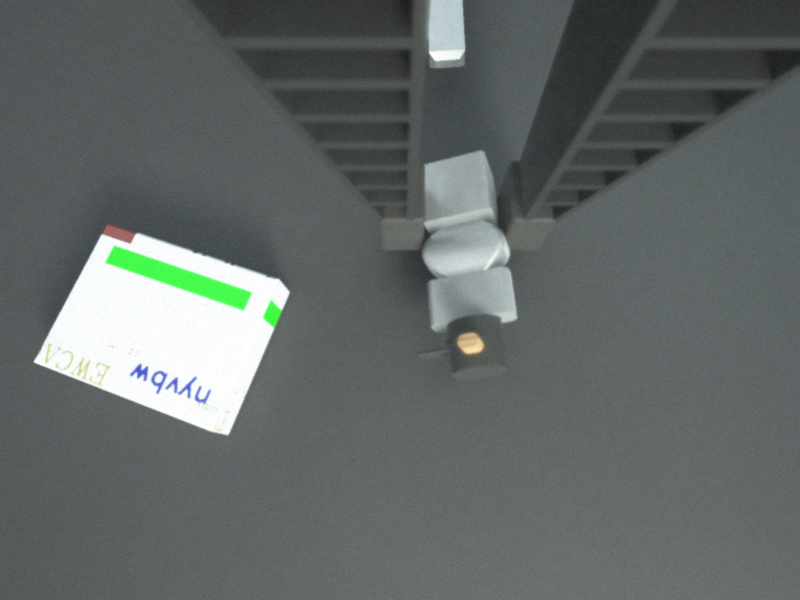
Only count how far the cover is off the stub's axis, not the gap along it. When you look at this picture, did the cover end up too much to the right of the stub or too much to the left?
right
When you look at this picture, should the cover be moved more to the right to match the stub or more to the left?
left
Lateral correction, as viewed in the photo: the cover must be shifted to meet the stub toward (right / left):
Left
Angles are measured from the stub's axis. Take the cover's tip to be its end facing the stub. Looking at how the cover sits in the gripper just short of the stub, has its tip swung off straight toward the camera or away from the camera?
Its tip has swung 5° away from the camera.
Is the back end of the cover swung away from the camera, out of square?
No
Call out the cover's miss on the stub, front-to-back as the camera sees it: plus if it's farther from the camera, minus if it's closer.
+0.7 mm
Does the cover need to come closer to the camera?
Yes.
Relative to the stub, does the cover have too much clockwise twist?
No.
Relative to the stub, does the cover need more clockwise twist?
Yes.
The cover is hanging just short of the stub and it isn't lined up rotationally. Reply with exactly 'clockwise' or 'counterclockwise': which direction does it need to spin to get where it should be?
clockwise
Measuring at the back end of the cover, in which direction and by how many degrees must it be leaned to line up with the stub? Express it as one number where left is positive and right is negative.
+3°
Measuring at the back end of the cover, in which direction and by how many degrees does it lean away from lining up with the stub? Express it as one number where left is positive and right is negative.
-3°
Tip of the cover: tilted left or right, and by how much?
Left by 3°
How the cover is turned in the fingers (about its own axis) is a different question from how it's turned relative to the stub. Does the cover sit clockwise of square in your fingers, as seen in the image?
No
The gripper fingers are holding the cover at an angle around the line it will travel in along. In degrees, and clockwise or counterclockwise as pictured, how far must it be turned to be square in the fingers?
19 degrees, clockwise
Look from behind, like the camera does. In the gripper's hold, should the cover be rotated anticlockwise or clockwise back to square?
It should be rotated clockwise by 19 degrees.
